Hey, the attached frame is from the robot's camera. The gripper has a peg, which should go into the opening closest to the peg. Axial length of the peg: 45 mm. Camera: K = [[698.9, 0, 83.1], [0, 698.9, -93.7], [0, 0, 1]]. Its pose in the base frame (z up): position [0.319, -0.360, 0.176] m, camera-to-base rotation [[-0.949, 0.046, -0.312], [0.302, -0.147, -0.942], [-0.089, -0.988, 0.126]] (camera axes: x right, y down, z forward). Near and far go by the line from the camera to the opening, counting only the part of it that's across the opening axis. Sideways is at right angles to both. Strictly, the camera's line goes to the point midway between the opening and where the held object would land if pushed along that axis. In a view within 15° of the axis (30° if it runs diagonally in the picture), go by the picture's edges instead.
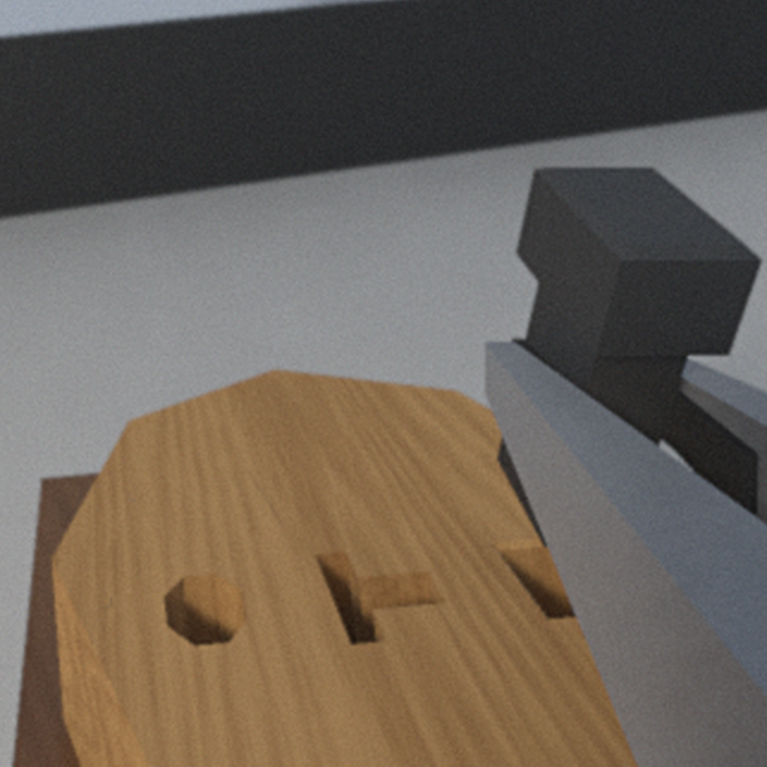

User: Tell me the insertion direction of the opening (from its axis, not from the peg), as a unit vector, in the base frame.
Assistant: [0.00, 0.00, -1.00]
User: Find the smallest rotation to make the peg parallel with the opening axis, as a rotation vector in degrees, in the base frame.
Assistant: [24, -3, 0]
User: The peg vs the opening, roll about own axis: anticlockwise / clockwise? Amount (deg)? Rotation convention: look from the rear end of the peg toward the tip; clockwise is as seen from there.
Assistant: Clockwise, 1 deg
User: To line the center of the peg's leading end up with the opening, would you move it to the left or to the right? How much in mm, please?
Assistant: Left, 0.8 mm
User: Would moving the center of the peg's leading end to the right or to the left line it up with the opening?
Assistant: Left
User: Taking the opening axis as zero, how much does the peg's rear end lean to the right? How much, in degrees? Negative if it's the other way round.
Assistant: 16
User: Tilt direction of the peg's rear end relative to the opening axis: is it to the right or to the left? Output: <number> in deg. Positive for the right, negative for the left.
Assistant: 16
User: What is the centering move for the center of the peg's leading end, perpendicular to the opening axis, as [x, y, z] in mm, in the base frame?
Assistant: [0.9, -0.2, 0.0]
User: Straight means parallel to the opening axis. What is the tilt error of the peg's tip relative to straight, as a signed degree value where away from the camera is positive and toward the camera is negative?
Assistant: +19°
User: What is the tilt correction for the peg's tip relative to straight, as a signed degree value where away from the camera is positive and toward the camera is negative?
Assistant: -19°
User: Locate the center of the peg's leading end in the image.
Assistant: [558, 500]
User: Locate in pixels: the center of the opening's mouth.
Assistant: [562, 574]
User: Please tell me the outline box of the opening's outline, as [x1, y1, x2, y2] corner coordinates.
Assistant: [497, 538, 636, 615]
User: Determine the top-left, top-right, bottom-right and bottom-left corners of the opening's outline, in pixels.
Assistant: [497, 546], [575, 538], [636, 607], [548, 615]
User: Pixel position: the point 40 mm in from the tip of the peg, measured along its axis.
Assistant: [629, 241]
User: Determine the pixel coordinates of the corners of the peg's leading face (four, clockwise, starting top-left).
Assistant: [496, 459], [571, 459], [626, 546], [543, 546]
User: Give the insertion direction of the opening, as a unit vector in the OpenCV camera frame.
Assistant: [0.09, 0.99, -0.13]
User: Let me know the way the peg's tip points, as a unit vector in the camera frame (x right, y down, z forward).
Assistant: [0.00, 0.96, 0.29]
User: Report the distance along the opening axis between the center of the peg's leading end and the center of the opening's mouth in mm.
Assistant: 8.3 mm
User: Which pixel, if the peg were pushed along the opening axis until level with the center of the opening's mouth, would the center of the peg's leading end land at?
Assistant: [569, 573]
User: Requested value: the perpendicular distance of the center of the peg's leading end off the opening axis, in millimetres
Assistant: 0.9 mm
